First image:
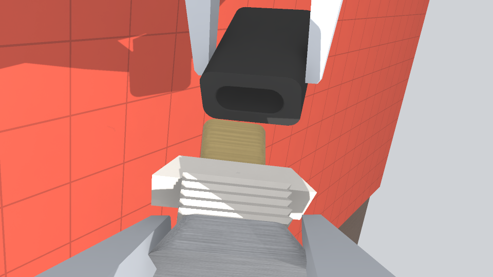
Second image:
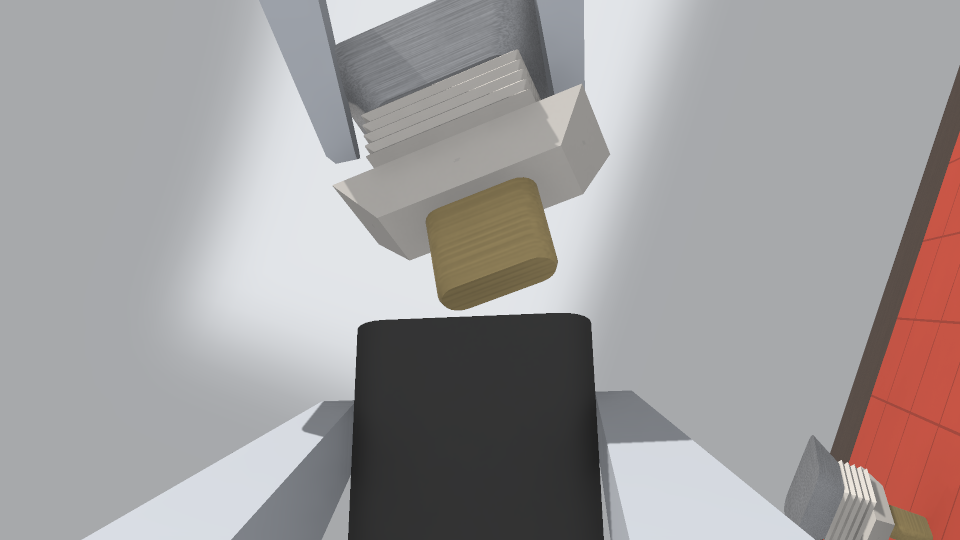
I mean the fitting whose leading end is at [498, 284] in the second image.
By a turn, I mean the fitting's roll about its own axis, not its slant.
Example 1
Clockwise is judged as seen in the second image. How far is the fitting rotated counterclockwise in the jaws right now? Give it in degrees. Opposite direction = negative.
14
